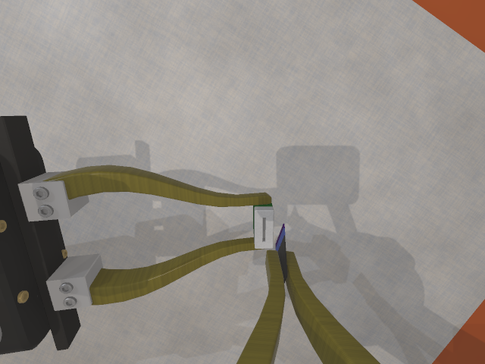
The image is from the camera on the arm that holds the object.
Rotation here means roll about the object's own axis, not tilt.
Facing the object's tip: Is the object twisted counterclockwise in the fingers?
Yes

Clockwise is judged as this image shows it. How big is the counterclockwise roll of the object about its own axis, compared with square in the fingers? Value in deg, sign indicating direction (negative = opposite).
-10

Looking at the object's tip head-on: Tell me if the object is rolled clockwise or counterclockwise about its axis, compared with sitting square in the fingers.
Counterclockwise
